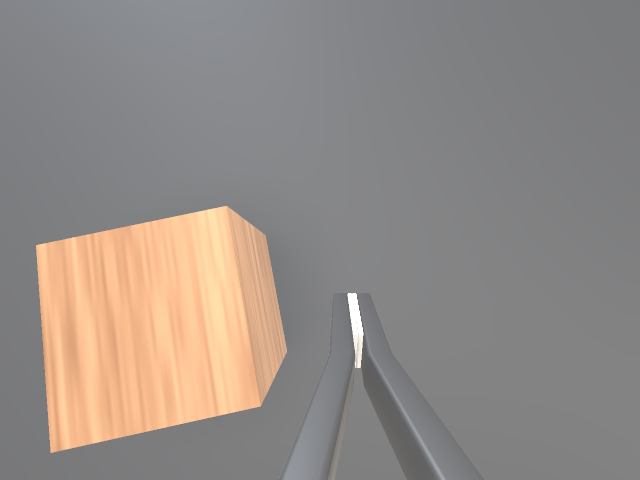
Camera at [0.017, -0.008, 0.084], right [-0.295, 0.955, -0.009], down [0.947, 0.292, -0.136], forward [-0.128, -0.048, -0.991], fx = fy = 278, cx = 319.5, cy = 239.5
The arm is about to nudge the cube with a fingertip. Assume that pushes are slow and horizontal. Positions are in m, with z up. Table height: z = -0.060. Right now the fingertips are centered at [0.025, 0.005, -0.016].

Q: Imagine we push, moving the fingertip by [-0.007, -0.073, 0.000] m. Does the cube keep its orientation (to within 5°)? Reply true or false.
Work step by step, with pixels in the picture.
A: The push goes from [351, 309] to [165, 231].
In the picture, it goes mostly left.
The center of mass is at [190, 310]. Projected to the push's height, it's at [172, 315].
The push's line passes above the center of mass.
Pushing left, above the center of mass, turns it counterclockwise.
Answer: false
